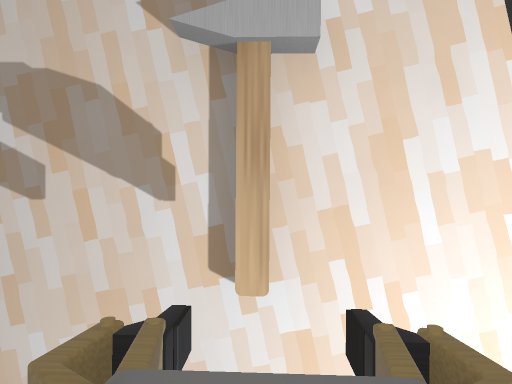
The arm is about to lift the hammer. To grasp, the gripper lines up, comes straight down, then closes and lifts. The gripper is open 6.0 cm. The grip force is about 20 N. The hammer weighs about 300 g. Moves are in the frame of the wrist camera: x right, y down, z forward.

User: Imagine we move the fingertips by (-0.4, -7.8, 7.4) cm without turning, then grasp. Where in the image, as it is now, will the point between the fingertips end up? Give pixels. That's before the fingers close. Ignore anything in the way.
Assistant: (256, 153)

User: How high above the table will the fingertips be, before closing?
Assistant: 0.6 cm

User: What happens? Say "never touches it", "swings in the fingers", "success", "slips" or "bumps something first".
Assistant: success

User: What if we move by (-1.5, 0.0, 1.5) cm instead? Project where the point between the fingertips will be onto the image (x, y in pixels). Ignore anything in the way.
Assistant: (233, 314)

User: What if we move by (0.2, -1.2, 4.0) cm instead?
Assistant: (269, 273)

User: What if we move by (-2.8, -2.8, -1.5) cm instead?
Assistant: (188, 267)

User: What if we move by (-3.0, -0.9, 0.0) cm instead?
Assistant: (191, 305)

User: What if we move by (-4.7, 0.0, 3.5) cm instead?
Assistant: (171, 298)

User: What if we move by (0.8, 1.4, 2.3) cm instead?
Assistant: (283, 338)

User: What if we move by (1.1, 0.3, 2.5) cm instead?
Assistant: (289, 312)
